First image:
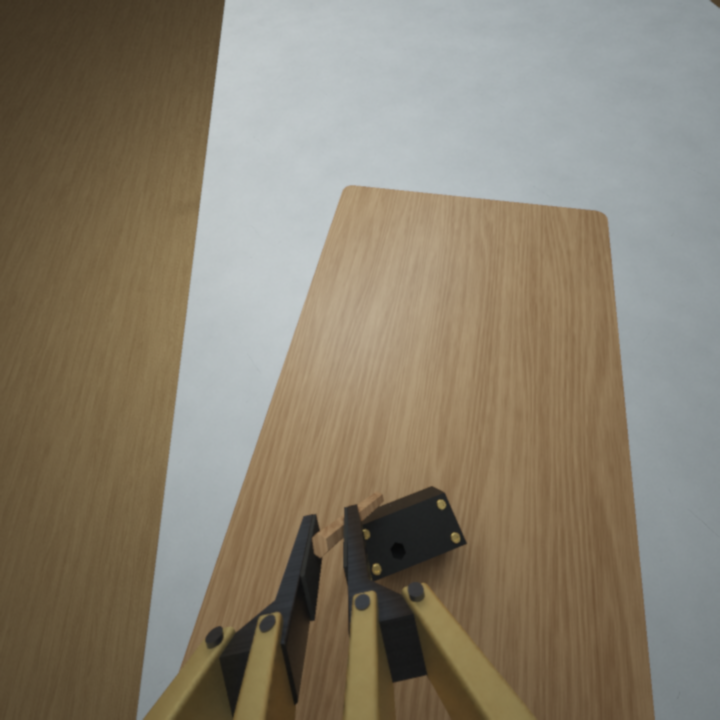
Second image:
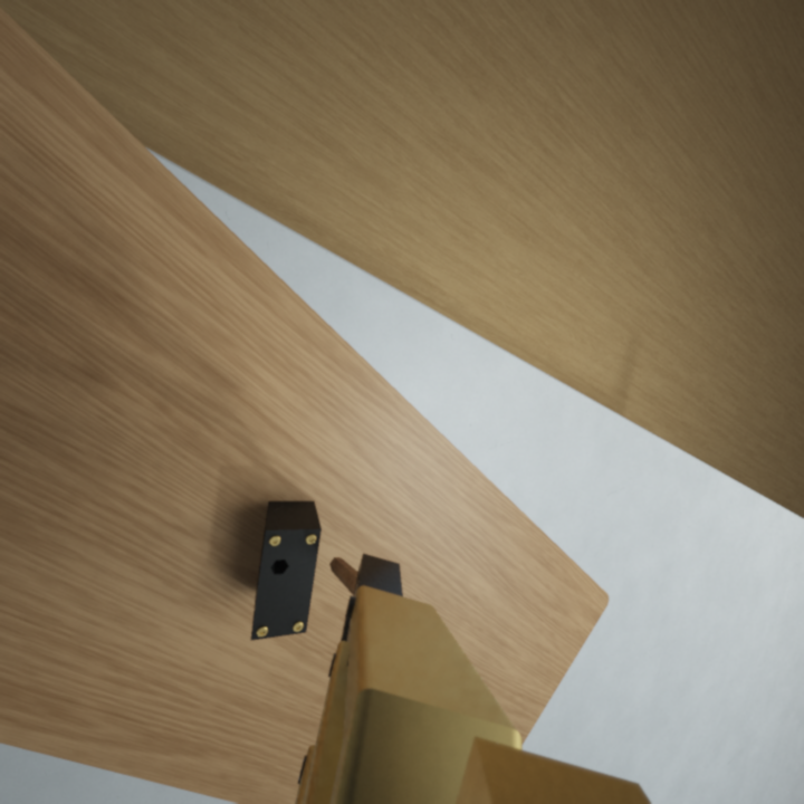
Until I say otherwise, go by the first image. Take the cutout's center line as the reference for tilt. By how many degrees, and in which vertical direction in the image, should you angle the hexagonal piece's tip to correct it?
5° down
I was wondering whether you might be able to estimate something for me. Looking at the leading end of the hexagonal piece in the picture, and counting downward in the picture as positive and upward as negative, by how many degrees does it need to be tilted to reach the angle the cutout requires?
+5°
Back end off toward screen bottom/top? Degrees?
Toward screen bottom, 5°
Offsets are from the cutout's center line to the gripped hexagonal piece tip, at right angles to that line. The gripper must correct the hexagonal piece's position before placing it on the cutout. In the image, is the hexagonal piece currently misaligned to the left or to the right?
To the left
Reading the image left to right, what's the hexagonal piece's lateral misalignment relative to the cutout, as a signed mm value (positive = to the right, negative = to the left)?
-11.5 mm
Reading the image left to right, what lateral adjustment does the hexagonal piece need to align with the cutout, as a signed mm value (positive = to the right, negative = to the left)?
+11.5 mm
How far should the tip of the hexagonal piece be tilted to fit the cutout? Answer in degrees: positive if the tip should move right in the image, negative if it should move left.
-20°
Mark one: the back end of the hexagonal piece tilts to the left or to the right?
left
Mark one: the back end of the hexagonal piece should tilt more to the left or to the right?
right
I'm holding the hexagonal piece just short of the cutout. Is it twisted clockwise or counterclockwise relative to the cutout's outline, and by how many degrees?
Clockwise, 8 degrees.
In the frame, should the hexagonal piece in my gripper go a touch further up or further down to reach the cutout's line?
down
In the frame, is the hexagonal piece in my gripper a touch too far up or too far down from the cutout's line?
up
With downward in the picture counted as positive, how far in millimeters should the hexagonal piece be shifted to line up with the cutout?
+29.6 mm
